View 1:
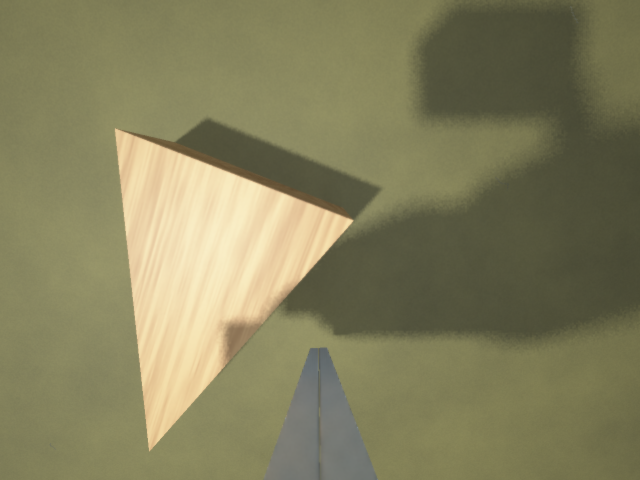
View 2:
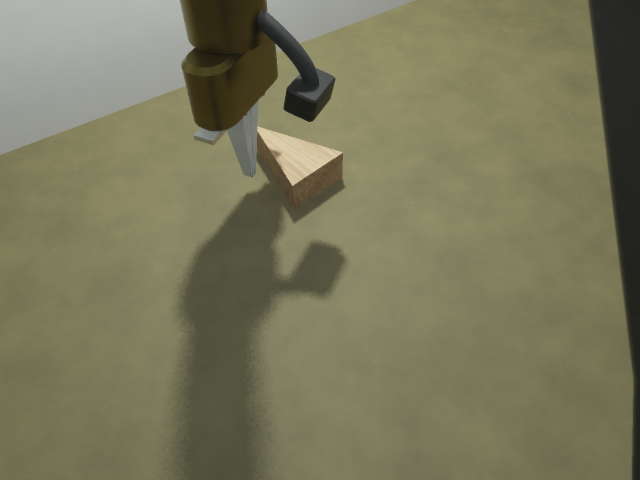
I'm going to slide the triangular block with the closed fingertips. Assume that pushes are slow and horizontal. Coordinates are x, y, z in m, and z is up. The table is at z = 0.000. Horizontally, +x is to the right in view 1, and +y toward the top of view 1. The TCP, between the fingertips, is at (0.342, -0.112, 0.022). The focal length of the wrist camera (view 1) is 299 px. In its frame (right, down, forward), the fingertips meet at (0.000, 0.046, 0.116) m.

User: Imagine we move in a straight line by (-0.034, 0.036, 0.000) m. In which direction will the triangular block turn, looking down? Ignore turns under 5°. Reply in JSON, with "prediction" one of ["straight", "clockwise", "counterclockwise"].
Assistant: {"prediction": "straight"}
